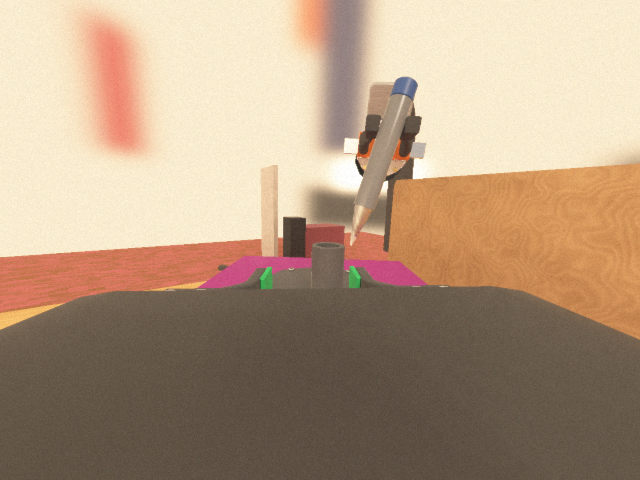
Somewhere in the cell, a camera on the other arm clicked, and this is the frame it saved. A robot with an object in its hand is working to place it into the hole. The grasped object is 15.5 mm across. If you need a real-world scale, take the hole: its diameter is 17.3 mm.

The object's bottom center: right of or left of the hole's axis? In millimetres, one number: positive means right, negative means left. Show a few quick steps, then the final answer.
Bottom at [350, 245], hole at [328, 245]
Gap along the axis ≈ 0.9 mm
Pushed straight in, it lands at [350, 246]
Its miss has a component of 22.3 px right
Scale that way ≈ 1.34 px/mm
Offset = 22.3 / 1.34 = 16.6 mm
Final answer: +16.6
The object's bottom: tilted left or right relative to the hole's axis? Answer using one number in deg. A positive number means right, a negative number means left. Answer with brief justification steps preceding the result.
Bottom at [350, 245]
50 mm back along its center line: [373, 178]
If it were straight, that would be at [354, 175]
The difference has a component of 19.5 px right
At about 1.44 px/mm, that's 19.5 / 1.44 = 13.5 mm
Its back end leans asin(13.5 / 50) = 16° that way, so its bottom points left
Final answer: -16
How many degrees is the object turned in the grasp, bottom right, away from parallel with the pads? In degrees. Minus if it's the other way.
-11
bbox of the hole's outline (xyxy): [317, 242, 339, 247]
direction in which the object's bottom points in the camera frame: [-0.30, 0.94, 0.15]
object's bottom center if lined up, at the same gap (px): [328, 243]
